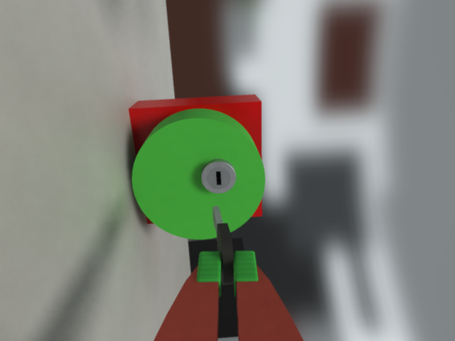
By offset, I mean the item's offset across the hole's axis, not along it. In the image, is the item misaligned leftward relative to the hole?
Yes

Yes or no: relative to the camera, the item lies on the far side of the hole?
No

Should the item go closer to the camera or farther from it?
Farther

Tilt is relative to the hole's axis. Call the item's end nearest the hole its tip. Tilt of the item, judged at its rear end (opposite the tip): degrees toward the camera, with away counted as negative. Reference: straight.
4°

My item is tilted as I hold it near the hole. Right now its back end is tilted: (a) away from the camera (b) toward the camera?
b

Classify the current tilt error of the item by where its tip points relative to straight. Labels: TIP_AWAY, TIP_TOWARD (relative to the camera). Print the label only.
TIP_AWAY

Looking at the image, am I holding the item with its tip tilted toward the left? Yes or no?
Yes

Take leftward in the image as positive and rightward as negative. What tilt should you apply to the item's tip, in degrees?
-5°

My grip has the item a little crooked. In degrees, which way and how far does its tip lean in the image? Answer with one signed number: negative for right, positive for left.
5°
